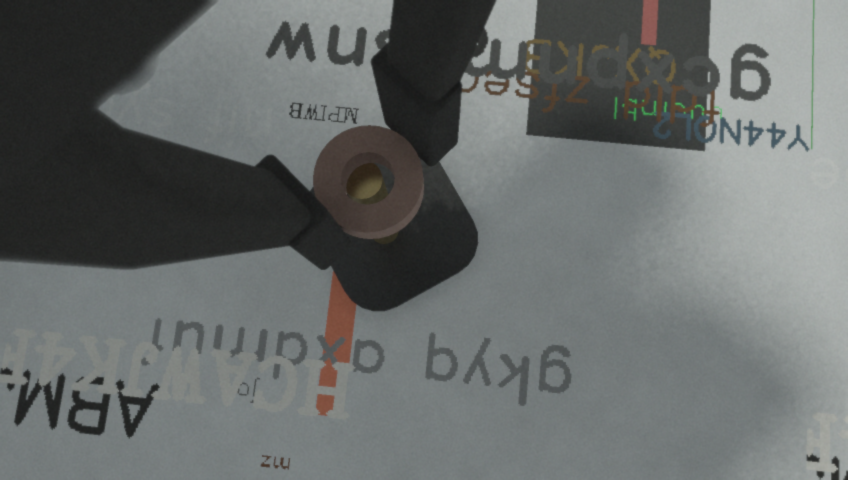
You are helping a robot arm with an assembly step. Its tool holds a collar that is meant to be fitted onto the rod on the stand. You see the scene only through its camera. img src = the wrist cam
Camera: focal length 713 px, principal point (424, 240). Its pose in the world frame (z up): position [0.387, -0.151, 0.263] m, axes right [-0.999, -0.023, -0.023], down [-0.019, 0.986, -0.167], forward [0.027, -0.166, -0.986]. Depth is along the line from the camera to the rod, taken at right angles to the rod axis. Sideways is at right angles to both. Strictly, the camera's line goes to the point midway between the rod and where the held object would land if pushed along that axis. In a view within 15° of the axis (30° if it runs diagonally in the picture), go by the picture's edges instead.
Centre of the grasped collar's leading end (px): (371, 187)
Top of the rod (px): (362, 179)
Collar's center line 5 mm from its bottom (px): (369, 182)
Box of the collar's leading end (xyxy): [319, 137, 423, 238]
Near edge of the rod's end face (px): (369, 197)
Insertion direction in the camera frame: [0.02, 0.17, 0.99]
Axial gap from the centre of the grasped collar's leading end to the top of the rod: 4 mm
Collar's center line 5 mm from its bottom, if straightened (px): (369, 182)
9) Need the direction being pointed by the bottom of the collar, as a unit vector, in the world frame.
[0.00, 0.00, -1.00]
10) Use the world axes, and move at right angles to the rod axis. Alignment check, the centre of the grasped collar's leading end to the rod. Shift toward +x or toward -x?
+x
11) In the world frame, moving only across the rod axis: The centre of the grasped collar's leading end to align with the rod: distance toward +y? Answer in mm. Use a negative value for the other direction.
-3
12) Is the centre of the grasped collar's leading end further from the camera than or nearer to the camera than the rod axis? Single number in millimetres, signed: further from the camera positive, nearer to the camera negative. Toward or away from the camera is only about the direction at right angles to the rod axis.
-4
